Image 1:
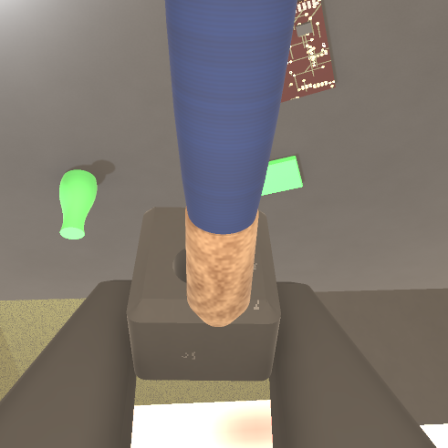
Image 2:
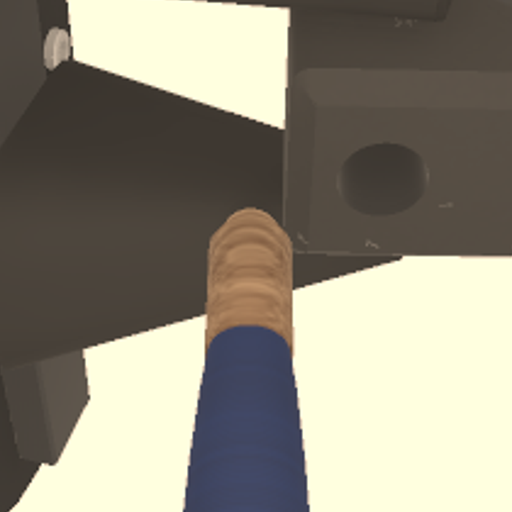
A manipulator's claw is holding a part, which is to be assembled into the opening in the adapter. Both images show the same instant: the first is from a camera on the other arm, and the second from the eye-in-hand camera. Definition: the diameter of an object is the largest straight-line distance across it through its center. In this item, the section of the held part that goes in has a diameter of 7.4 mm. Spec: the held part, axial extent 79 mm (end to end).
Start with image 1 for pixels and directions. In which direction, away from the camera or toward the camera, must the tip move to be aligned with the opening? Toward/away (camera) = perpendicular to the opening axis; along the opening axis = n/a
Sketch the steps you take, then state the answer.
Image 1: tip at (217, 311), opening at (201, 264)
Image 2: tip at (250, 227), opening at (382, 180)
Let g be the gap along the axis, d the offset away from image 1's camera, and s the offset to the right in image 1
s ≈ 2.3 mm
In image 1 it looks -5.6 mm out along the axis: 0.7 g + 0.72 d - 0.02 s = -5.6
In image 2 it looks -12.2 mm across the axis (right is positive): 0.98 d - 0.17 s = -12.2
Solving: g = 4.5 mm, d = -12.0 mm
Answer: Away

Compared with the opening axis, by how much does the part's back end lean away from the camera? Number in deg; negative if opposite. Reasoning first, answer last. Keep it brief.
If it were straight, the part would be seen about 39° from end-on
It's seen about 39° from end-on
Its back end leans 39 - 39 = 0°
Answer: 0
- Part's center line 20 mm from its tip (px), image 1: (223, 176)
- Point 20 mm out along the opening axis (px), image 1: (202, 148)
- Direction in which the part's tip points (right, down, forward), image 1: [-0.01, 0.80, 0.59]
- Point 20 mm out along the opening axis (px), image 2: (395, 338)
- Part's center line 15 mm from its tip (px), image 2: (249, 348)
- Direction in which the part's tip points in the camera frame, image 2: [0.00, -0.79, 0.61]
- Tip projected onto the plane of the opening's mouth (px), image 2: (251, 196)
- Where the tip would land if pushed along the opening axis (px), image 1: (216, 333)
